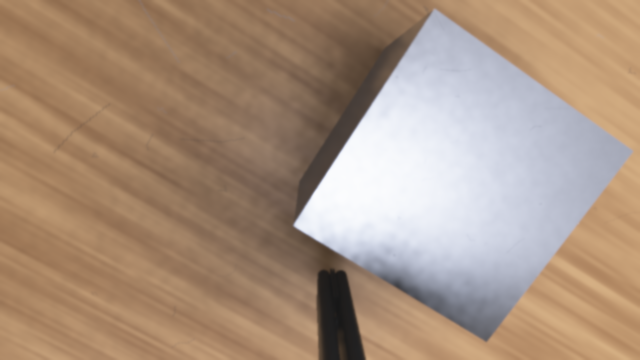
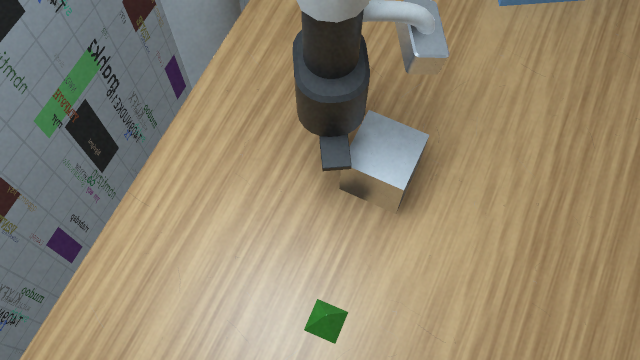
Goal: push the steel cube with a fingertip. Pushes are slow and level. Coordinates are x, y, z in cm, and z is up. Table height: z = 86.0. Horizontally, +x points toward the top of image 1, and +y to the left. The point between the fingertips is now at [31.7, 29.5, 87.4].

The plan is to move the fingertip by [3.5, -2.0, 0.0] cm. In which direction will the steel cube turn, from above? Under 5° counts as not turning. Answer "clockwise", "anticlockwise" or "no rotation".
no rotation
